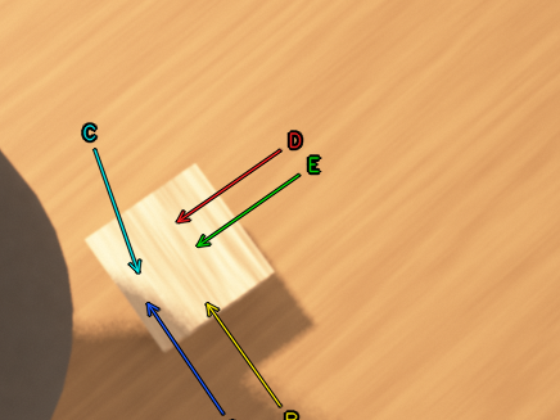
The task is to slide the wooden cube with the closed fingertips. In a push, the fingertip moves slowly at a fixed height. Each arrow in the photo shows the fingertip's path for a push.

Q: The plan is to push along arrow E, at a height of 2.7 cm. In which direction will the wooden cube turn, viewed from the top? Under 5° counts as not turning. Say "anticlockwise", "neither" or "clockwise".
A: neither
